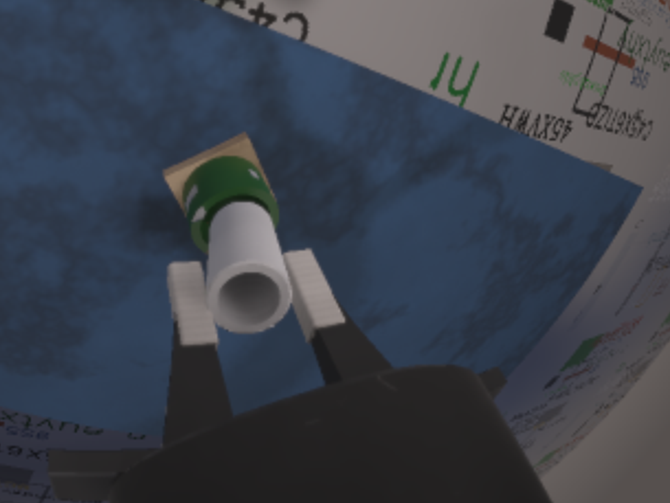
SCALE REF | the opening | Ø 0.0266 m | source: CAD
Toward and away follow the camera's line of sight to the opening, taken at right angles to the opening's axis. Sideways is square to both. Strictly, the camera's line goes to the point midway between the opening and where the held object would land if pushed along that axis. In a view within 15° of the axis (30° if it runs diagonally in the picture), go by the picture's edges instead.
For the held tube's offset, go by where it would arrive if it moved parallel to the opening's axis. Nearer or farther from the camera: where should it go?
farther
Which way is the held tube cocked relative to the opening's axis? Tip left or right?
Right
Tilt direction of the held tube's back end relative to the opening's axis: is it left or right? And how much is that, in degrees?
Left, 5°
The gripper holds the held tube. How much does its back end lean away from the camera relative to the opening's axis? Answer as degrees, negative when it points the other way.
-21
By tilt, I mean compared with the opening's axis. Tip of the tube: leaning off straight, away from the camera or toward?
Away
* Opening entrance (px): (235, 224)
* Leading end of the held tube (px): (241, 231)
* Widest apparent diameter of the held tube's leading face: 63 px
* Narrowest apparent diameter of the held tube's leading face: 57 px
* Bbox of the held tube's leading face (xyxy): [209, 201, 272, 259]
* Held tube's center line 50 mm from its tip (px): (248, 295)
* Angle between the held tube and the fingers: 24°
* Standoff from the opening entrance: 9 mm
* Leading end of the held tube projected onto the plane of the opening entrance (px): (235, 215)
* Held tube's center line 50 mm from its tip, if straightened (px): (282, 336)
